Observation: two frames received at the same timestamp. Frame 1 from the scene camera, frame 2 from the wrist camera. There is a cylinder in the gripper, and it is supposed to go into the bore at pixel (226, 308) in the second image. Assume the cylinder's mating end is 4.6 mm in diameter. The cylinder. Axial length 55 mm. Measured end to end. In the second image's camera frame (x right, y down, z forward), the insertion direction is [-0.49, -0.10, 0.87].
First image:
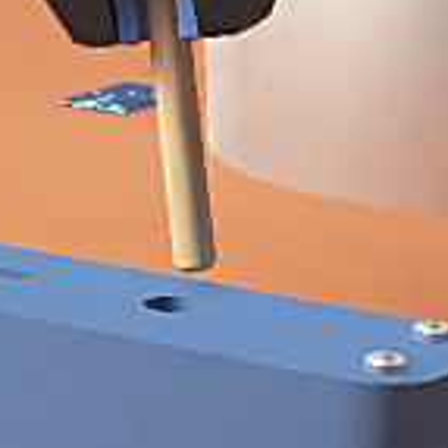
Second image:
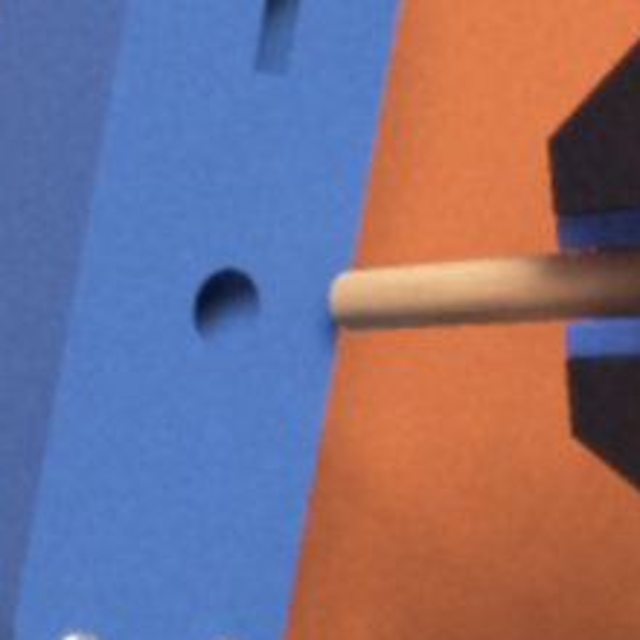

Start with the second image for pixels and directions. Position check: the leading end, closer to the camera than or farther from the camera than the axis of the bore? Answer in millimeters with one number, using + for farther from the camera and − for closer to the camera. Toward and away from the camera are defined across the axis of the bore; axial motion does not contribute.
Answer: 10.0

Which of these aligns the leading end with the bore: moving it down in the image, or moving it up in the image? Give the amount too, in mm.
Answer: Down, 2.5 mm

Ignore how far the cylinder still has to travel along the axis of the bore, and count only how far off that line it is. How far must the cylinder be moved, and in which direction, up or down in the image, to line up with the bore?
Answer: 2.5 mm down

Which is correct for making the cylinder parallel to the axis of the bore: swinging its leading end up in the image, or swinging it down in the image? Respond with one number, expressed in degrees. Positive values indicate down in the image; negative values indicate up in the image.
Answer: -10
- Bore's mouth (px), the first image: (172, 304)
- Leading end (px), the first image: (196, 269)
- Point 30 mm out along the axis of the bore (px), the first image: (186, 23)
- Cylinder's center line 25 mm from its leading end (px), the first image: (170, 42)
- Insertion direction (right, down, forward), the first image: [-0.04, 0.99, 0.16]
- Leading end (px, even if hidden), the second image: (347, 301)
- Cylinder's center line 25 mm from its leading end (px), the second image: (598, 284)
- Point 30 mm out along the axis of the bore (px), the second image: (513, 374)
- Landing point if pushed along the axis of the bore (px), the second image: (336, 299)
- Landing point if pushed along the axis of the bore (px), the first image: (195, 281)

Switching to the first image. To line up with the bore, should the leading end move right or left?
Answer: Left
